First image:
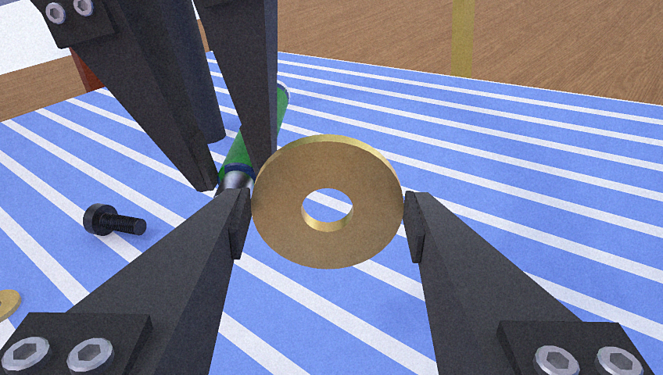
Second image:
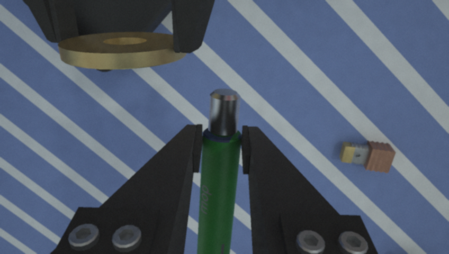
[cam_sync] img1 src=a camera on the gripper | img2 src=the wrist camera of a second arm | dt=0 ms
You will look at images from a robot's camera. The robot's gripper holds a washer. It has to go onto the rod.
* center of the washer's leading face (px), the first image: (327, 201)
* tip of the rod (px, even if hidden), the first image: (227, 211)
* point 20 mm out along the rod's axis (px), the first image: (209, 255)
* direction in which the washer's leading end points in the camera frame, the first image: [0.00, -0.51, 0.86]
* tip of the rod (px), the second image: (225, 91)
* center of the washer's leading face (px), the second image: (126, 54)
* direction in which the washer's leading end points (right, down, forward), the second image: [-0.02, 0.91, 0.42]
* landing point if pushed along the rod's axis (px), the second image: (128, 89)
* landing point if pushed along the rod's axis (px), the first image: (329, 177)
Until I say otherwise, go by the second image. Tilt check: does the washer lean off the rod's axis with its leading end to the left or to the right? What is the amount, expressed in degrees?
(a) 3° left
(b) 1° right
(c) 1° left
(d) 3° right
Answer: d
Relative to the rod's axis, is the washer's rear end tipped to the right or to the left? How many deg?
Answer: left, 3°
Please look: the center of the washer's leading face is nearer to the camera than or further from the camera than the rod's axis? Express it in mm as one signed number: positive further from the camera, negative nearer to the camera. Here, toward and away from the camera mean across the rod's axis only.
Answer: -0.3
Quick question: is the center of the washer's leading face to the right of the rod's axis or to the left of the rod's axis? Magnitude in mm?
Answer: left, 34.1 mm
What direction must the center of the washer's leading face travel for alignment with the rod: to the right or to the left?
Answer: right
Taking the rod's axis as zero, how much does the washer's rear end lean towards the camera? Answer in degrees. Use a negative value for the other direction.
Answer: 1
